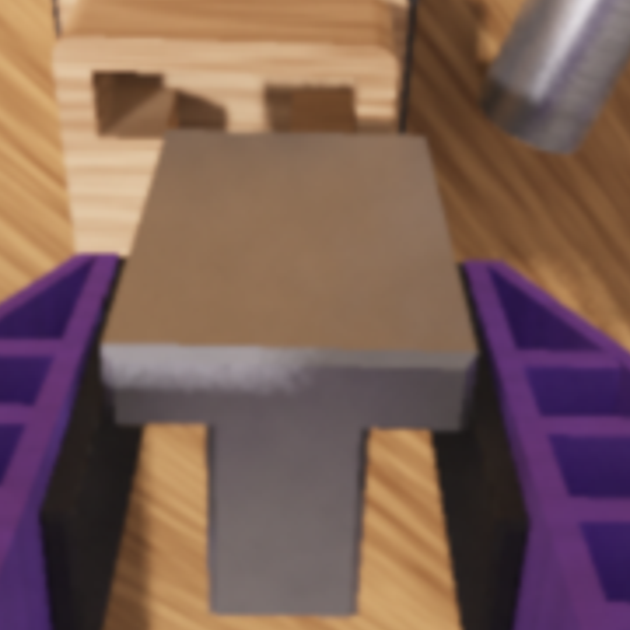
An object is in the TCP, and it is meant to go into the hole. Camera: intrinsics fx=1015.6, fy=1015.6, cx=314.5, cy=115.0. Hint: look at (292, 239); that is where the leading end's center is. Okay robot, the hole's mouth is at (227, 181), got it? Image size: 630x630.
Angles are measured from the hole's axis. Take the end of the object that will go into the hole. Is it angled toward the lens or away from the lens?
Away from the lens
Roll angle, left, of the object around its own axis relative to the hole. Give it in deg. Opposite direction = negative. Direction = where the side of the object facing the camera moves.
0
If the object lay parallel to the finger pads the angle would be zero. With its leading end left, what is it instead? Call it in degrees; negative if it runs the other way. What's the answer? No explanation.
0
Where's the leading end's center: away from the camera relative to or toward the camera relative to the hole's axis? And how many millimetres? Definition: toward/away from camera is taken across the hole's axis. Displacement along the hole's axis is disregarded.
away, 3 mm
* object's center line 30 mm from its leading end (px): (287, 434)
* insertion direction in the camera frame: [0.01, -0.54, 0.84]
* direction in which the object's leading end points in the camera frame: [-0.01, -0.41, 0.91]
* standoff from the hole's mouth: 6 mm
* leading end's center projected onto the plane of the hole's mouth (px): (294, 207)
